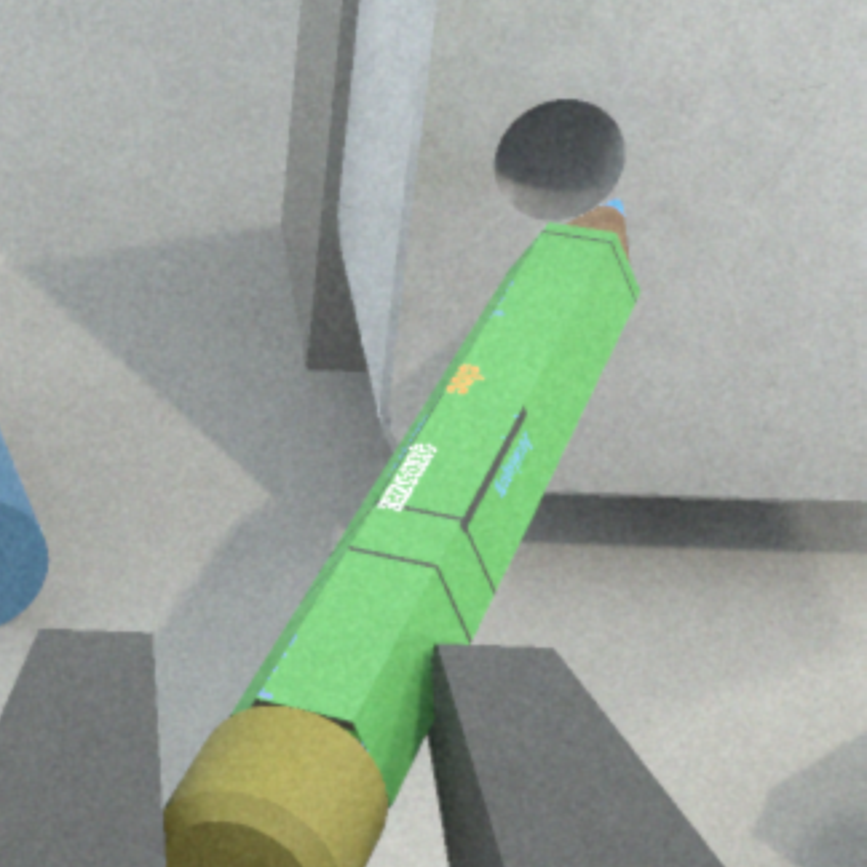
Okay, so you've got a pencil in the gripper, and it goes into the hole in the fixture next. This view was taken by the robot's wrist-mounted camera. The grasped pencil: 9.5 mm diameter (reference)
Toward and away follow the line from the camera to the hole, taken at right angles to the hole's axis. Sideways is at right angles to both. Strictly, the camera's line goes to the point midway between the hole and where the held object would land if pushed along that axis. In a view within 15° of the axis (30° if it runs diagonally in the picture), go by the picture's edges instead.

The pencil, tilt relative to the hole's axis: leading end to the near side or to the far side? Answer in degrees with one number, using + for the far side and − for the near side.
12

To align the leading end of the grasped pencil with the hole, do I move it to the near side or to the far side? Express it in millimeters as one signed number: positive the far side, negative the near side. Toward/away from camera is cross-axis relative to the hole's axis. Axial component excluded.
-1.6

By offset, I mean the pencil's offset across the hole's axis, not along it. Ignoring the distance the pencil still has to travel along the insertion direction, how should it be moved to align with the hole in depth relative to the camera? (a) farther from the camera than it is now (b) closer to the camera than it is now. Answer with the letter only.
b

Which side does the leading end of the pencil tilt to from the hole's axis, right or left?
right

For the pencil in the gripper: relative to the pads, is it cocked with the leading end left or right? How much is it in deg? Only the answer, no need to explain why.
right, 21°

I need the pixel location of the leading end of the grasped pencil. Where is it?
(616,204)

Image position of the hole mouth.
(559,160)

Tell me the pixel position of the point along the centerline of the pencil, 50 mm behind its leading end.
(471,466)

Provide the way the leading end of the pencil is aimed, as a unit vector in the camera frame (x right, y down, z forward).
[0.42, -0.45, 0.79]

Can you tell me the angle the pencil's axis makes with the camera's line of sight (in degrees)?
21°

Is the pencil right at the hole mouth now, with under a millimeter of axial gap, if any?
no

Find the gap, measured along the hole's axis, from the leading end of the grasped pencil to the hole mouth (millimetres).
9.1 mm

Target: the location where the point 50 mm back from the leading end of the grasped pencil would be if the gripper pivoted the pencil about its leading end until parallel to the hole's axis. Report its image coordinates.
(774,517)

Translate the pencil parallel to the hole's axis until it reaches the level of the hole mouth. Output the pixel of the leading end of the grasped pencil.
(595,163)

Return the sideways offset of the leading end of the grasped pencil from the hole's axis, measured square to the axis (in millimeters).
2.9 mm
